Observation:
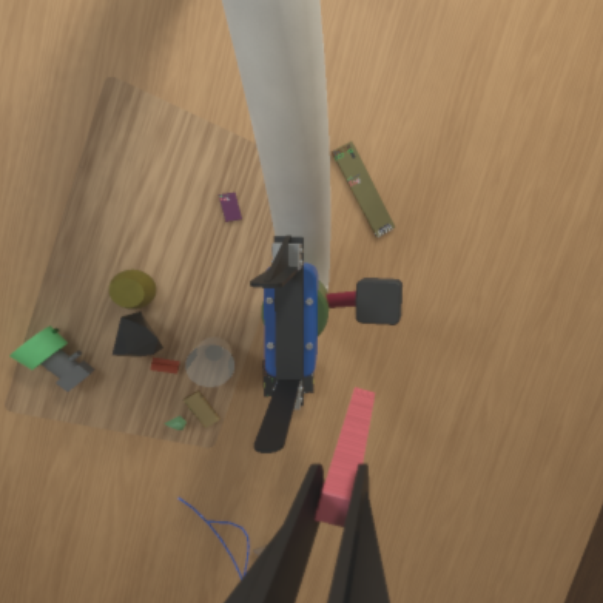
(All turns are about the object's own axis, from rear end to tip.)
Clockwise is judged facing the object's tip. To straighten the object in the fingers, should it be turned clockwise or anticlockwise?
clockwise
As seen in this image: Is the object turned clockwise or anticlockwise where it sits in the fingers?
clockwise
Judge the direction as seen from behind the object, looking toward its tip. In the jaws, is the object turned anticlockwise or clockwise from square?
clockwise
